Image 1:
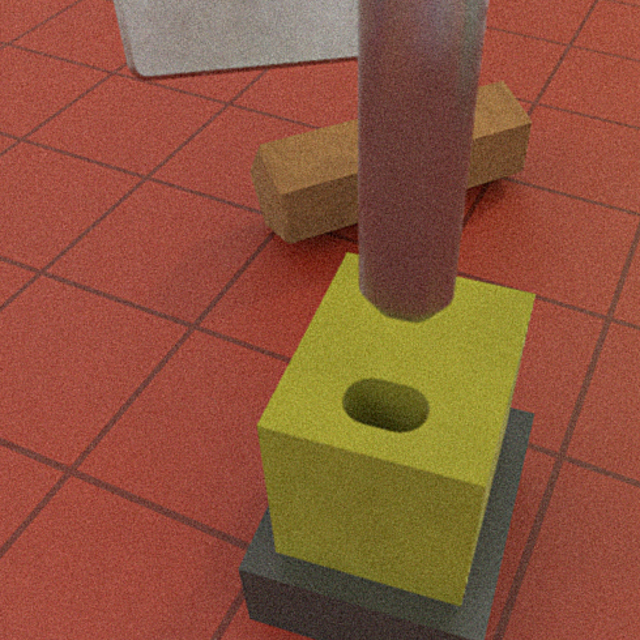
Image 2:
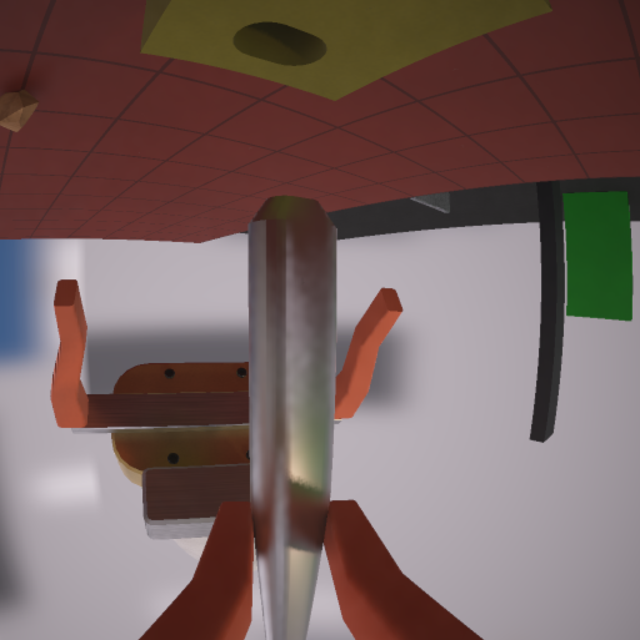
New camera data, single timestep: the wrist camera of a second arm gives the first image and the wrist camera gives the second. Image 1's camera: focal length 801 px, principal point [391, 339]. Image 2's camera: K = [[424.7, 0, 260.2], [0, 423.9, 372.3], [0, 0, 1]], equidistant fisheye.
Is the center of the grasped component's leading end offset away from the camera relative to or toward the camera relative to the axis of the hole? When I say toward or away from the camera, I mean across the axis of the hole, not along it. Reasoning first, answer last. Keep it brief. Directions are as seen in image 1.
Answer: Image 1: leading end at [405, 307], hole at [385, 404]
Image 2: leading end at [292, 201], hole at [280, 45]
Let g be the gap along the axis, d the offset away from image 1's camera, and s the offset to the right in image 1
s ≈ 2.3 mm
In image 1 it looks 14.3 mm out along the axis: 0.63 g + 0.78 d - 0.01 s = 14.3
In image 2 it looks 23.4 mm out along the axis: 0.82 g - 0.54 d + 0.19 s = 23.4
Solving: g = 26.2 mm, d = -2.8 mm
Final answer: toward

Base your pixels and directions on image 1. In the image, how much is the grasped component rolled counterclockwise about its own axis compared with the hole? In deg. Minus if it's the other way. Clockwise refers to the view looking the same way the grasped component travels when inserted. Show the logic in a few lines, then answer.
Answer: Across its leading end, its midline runs from [378, 302] to [433, 313]
Matched to the hole, that would run from [378, 301] to [432, 314]
So it's rolled about 2° counterclockwise
Final answer: 2

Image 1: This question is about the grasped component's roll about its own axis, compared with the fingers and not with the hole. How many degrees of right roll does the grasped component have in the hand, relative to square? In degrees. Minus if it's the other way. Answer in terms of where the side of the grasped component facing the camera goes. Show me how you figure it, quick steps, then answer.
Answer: Across its leading end, its midline runs from [378, 302] to [433, 313]
Square in the fingers, that would run from [377, 312] to [432, 303]
So it's rolled about 28° left
Final answer: -28

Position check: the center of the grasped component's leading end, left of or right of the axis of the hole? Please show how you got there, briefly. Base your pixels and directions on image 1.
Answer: Leading end at [405, 307], hole at [385, 404]
Gap along the axis ≈ 26.3 mm
Pushed straight in, it lands at [398, 417]
Its miss has a component of 13.6 px right
Scale that way ≈ 5.81 px/mm
Offset = 13.6 / 5.81 = 2.3 mm
Final answer: right

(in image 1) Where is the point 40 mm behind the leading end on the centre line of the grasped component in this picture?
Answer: [419, 49]

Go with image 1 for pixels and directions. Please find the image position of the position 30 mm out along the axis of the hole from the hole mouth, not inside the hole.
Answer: [391, 275]

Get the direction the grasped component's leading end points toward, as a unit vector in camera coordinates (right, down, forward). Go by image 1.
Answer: [-0.03, 0.68, 0.73]

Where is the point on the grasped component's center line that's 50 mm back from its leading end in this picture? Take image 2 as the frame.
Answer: [290, 515]

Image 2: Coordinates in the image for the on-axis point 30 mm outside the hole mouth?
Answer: [284, 220]

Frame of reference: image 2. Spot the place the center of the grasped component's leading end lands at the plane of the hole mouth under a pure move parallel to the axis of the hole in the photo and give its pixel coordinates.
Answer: [289, 56]
